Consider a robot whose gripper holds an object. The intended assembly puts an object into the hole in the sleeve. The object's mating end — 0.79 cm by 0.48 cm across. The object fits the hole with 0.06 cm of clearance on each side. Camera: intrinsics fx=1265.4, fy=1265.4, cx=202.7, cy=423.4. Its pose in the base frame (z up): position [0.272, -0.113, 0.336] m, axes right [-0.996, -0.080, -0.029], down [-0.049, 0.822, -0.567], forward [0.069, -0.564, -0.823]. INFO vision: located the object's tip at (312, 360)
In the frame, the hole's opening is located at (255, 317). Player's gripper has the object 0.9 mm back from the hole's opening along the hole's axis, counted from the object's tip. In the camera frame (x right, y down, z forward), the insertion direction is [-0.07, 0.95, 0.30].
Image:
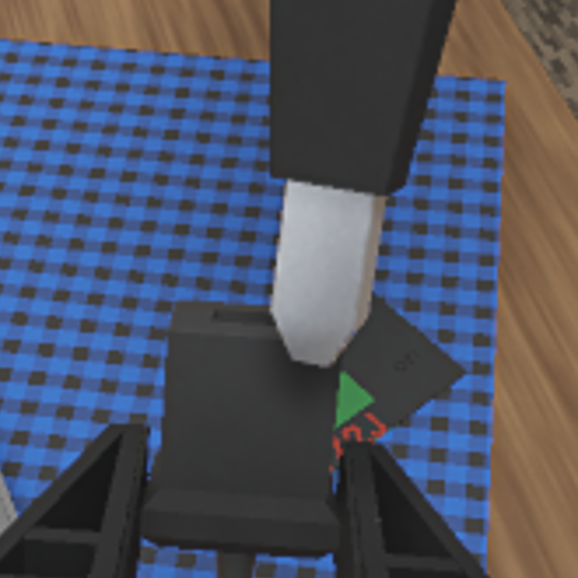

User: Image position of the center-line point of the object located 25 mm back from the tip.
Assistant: (353, 75)
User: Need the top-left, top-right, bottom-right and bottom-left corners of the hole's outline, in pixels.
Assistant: (213, 308), (296, 315), (298, 327), (212, 321)
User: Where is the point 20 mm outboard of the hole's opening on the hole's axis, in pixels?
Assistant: (271, 123)
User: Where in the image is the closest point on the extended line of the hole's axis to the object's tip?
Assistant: (256, 309)
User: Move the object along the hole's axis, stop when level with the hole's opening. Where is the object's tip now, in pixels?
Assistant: (311, 369)
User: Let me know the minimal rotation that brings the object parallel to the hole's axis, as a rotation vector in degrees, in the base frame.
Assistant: [3, 2, 2]
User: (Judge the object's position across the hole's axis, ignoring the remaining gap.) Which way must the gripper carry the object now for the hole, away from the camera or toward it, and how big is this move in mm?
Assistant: Away from the camera, 19.7 mm.
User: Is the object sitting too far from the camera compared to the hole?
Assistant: No
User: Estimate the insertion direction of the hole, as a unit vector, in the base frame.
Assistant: [0.04, 0.62, -0.78]
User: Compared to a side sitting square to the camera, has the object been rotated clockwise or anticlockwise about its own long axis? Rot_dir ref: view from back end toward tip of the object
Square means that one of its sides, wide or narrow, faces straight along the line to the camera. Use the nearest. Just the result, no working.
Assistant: clockwise
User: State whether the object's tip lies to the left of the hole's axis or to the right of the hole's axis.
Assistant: right
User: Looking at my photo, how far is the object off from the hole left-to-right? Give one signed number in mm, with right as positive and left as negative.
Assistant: +5.9 mm
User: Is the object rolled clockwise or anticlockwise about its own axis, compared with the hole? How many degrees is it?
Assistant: clockwise, 19.8 deg
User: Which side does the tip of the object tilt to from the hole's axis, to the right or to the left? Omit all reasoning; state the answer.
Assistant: left
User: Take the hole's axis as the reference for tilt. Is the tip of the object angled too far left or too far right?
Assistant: Too far left
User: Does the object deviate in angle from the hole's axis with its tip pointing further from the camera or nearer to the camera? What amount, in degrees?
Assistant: further, 3.2 deg
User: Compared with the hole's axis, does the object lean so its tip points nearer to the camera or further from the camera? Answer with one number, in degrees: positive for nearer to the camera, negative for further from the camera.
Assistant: -3.2
